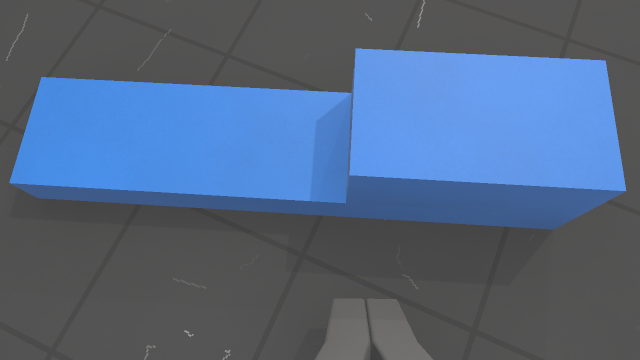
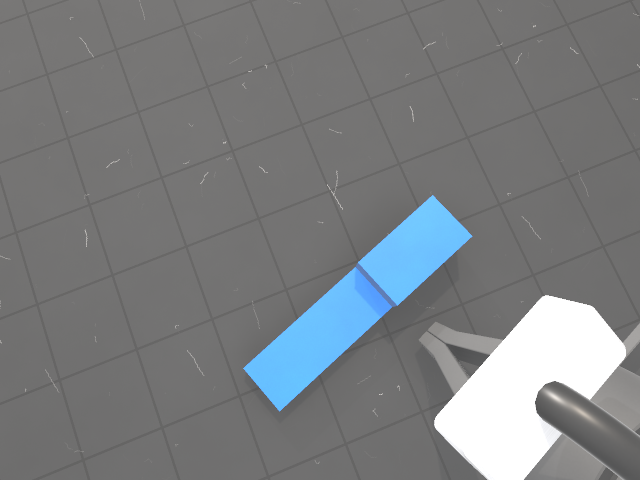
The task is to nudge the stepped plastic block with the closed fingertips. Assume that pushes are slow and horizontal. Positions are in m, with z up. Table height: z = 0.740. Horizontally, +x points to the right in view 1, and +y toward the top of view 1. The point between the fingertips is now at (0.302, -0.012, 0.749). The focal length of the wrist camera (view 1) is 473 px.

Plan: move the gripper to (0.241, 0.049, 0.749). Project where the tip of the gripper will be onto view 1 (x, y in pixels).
(164, 127)

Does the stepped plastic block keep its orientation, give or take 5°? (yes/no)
no
